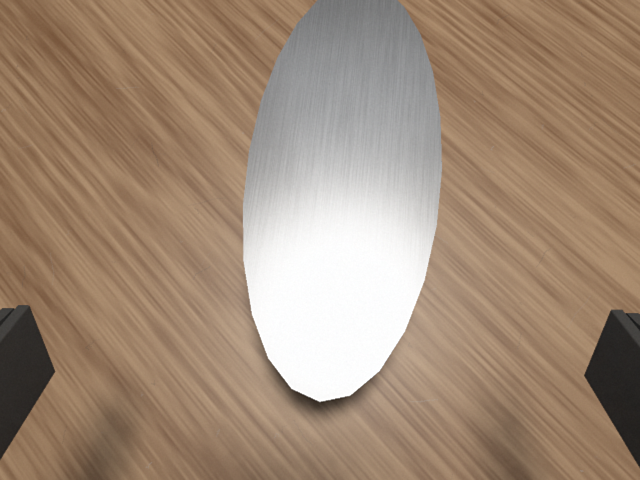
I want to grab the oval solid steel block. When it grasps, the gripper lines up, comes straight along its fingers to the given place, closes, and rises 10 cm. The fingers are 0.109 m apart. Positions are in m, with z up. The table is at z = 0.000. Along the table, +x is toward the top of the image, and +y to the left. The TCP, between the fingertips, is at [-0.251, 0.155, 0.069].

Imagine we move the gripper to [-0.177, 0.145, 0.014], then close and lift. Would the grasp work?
Yes.
